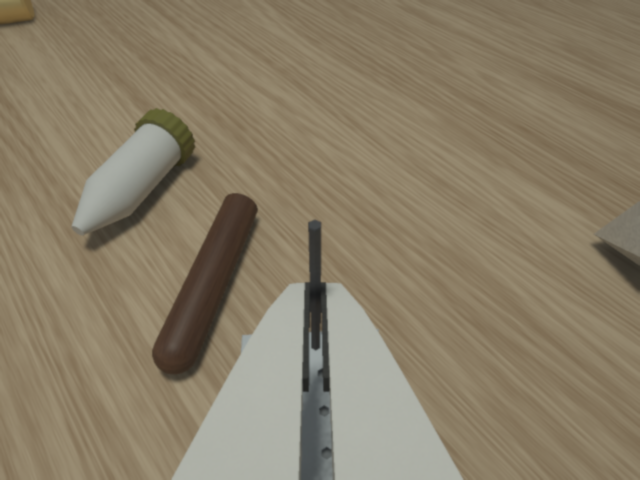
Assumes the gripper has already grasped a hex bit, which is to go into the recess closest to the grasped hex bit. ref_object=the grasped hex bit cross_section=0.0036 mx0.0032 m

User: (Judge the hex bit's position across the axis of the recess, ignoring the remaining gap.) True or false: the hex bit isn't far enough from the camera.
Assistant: True

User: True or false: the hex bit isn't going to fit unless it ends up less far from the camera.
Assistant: False

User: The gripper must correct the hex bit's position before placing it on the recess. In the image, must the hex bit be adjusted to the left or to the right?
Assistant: To the right

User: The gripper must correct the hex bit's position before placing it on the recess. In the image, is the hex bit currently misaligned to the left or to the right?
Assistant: To the left
